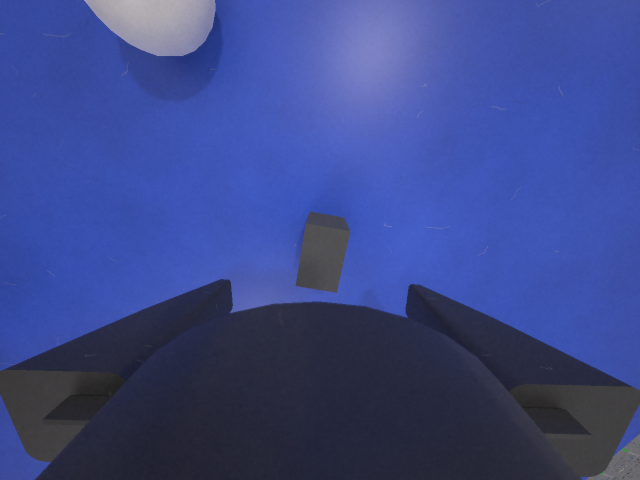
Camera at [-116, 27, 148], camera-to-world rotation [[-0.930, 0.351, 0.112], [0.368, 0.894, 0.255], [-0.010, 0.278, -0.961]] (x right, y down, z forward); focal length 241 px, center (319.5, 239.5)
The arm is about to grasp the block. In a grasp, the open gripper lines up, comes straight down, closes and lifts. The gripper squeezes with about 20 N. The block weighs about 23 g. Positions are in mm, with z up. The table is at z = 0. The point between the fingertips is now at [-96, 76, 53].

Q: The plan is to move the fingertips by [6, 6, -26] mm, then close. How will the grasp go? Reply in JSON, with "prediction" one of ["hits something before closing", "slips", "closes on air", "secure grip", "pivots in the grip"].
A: {"prediction": "secure grip"}
